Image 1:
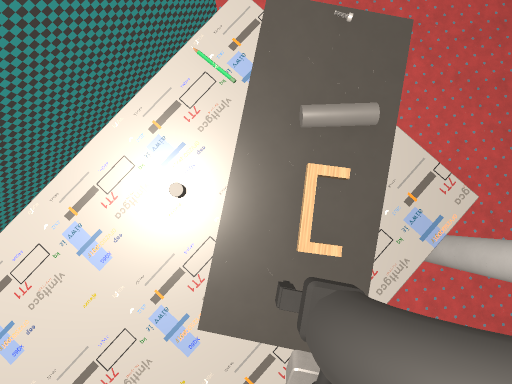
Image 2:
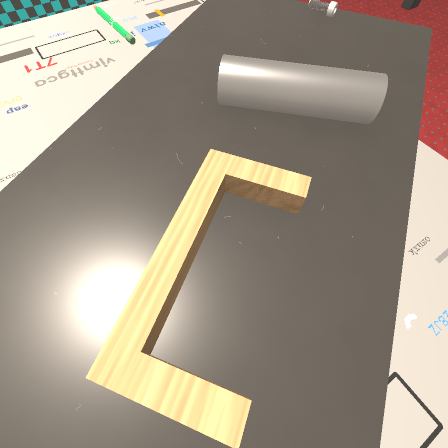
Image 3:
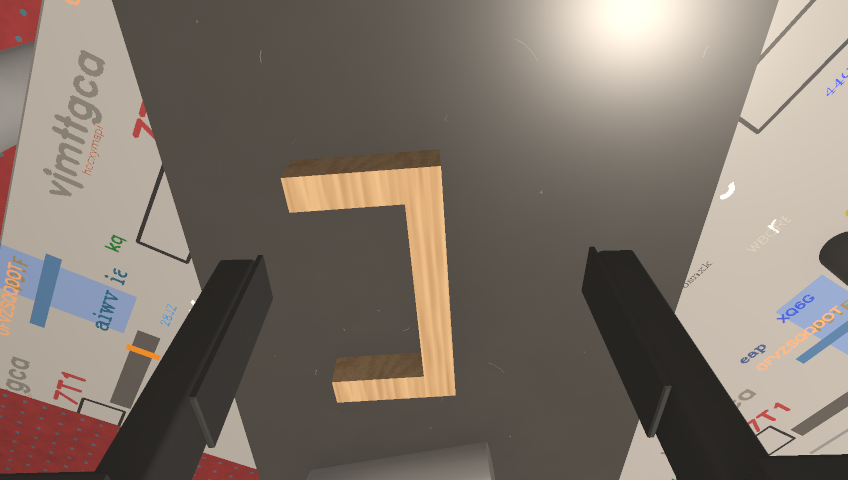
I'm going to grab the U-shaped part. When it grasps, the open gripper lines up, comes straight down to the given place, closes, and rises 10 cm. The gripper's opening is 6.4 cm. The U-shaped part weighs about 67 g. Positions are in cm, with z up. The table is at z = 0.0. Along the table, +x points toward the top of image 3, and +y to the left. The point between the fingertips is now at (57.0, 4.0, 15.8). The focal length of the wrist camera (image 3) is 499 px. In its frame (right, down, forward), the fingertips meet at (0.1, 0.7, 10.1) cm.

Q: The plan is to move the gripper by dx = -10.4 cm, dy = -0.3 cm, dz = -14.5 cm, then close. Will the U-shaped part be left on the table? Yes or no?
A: No
